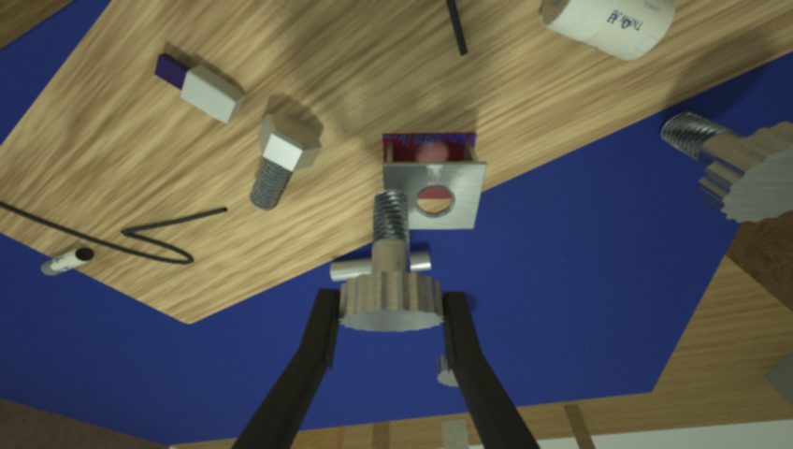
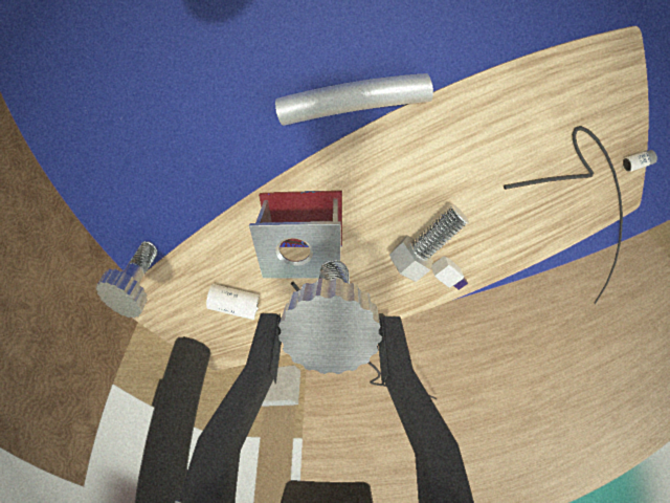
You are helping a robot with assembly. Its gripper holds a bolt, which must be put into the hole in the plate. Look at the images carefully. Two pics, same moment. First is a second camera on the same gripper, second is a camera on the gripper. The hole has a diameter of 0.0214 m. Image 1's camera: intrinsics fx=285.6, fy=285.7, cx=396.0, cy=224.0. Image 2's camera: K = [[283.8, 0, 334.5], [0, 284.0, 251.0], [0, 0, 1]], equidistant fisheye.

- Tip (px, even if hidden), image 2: (334, 272)
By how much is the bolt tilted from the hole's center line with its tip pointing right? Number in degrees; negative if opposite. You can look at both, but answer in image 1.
0
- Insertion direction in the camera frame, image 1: [0.01, -0.65, 0.76]
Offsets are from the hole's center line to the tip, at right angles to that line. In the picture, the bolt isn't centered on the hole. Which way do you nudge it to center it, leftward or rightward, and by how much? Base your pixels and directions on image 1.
Rightward, 26 mm
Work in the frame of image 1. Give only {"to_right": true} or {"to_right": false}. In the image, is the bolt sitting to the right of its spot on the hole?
{"to_right": false}
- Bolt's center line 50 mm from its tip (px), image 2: (331, 316)
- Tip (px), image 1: (390, 198)
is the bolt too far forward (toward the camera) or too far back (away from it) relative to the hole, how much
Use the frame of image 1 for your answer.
too far forward, 12 mm
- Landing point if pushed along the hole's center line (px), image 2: (334, 262)
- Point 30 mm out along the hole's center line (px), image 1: (440, 235)
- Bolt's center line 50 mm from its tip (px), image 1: (391, 282)
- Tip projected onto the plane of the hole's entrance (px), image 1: (391, 189)
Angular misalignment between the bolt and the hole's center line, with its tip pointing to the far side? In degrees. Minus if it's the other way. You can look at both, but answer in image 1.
-19
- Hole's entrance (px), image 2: (294, 252)
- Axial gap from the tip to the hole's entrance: 10 mm
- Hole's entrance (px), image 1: (434, 202)
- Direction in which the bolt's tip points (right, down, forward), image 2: [0.03, -0.38, 0.92]
